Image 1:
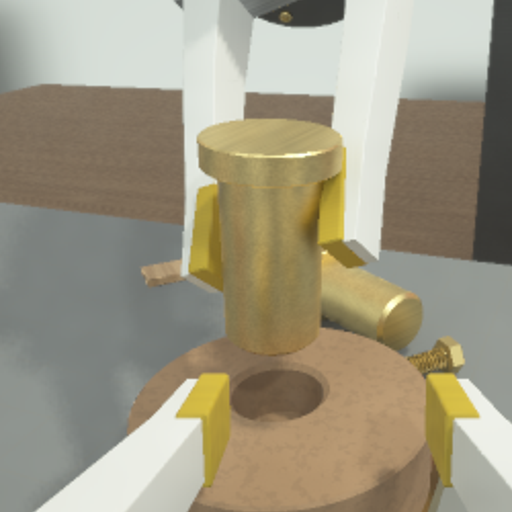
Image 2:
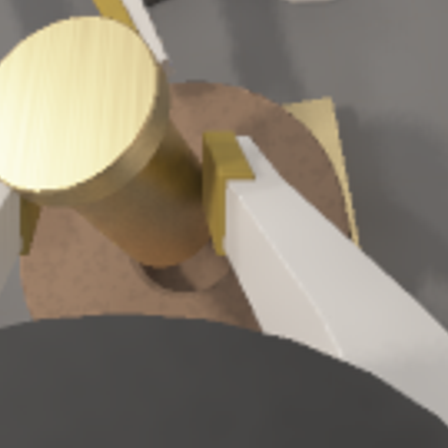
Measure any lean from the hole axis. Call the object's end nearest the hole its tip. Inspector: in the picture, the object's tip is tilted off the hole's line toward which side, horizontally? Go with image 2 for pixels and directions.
Right
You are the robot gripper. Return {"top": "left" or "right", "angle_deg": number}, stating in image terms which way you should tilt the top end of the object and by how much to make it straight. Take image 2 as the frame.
{"top": "right", "angle_deg": 4}
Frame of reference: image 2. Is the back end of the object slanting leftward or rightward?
It slants leftward.
